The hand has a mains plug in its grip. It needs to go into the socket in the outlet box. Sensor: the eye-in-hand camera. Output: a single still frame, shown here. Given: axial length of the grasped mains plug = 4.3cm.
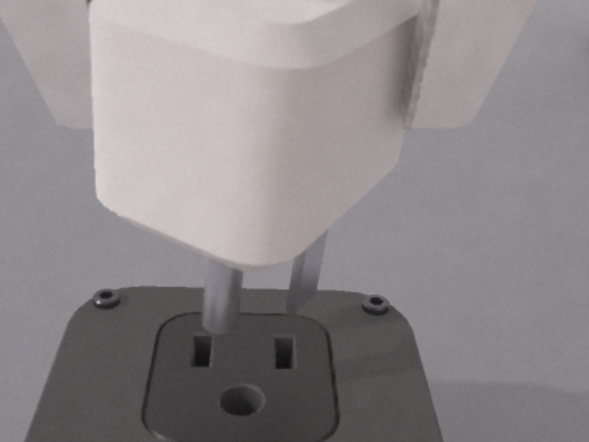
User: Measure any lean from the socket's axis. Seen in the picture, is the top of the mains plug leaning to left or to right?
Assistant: right
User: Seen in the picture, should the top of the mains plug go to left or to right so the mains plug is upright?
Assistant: left
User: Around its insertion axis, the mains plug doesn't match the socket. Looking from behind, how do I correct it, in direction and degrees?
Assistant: Counter-clockwise by 30°
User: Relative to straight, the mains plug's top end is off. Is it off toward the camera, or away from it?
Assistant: toward
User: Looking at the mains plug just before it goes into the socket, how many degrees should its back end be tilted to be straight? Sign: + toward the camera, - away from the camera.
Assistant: -2°
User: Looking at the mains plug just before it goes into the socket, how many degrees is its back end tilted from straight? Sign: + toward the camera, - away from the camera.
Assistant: +2°
